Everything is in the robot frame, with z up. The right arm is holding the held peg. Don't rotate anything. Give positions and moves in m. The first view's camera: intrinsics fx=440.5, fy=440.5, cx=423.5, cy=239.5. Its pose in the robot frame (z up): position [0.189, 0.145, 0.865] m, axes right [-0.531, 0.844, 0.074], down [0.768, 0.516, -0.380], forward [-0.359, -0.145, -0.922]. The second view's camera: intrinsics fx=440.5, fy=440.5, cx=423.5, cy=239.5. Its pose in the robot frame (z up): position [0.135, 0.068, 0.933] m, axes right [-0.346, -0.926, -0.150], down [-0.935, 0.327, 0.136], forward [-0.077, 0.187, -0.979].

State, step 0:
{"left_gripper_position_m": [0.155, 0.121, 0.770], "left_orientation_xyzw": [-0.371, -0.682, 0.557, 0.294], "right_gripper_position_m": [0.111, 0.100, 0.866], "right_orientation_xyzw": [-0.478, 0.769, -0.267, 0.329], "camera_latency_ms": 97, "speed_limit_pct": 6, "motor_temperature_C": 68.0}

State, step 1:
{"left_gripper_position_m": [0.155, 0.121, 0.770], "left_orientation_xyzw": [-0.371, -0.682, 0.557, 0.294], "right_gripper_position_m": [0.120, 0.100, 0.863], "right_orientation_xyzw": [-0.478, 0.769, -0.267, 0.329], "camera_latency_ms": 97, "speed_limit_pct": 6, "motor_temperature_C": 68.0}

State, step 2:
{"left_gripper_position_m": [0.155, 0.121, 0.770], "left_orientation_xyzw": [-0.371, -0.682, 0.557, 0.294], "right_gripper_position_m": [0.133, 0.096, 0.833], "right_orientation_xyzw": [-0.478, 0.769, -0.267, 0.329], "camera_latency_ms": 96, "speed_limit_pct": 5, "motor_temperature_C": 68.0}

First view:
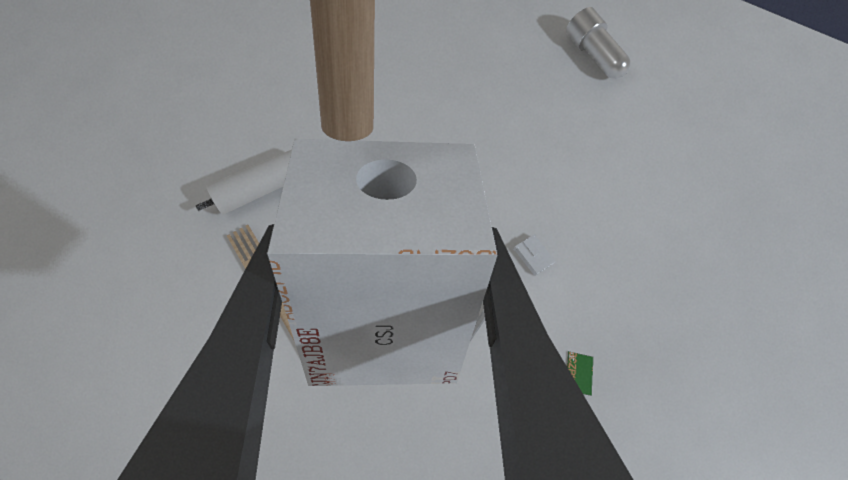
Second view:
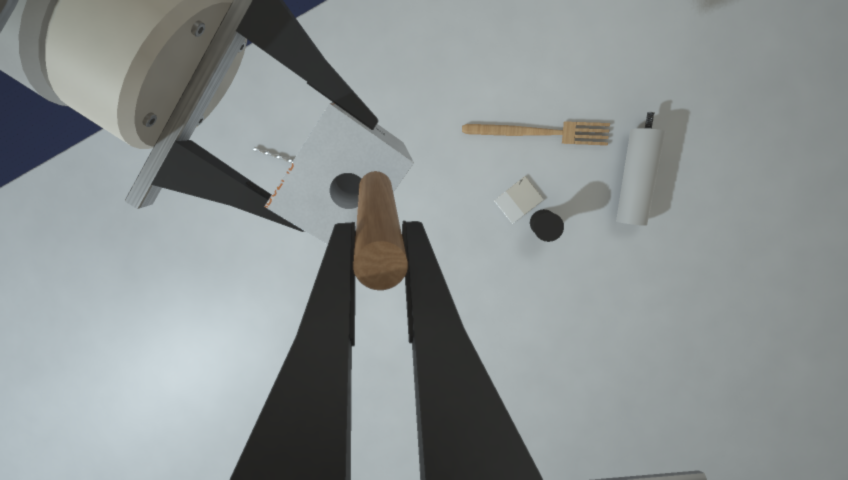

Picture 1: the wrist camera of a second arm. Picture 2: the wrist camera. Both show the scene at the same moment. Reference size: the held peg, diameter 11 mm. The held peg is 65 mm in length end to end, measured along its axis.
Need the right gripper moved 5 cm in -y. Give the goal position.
[0.133, 0.046, 0.833]

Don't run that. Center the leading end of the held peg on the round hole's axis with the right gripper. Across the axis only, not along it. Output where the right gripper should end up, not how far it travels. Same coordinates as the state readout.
[0.133, 0.106, 0.835]
